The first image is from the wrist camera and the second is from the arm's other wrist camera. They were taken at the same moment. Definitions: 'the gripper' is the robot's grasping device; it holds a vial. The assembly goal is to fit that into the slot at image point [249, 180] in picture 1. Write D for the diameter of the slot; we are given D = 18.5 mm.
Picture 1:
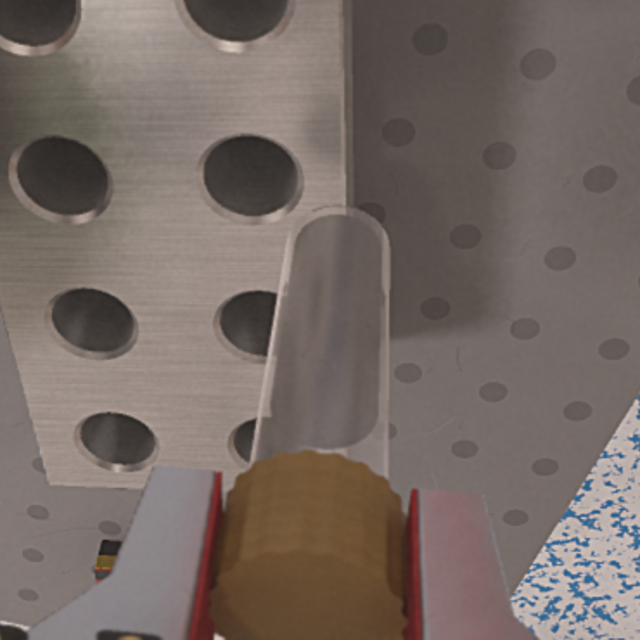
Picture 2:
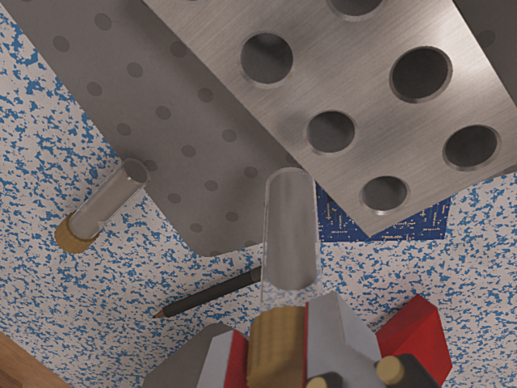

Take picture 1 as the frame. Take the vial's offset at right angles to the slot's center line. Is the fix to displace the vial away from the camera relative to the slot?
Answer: Yes

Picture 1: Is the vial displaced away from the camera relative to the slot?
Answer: No

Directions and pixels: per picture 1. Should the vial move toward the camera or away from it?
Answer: away

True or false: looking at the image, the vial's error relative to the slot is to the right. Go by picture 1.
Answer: True

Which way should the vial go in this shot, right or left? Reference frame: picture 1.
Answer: It should go left.

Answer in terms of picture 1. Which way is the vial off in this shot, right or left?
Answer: It's off to the right.

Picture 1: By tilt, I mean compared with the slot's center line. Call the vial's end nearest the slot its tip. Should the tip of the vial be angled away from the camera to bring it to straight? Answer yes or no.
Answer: no

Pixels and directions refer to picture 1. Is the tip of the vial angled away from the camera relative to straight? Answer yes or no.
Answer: yes

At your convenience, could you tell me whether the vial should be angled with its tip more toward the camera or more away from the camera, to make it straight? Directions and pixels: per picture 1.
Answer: Toward
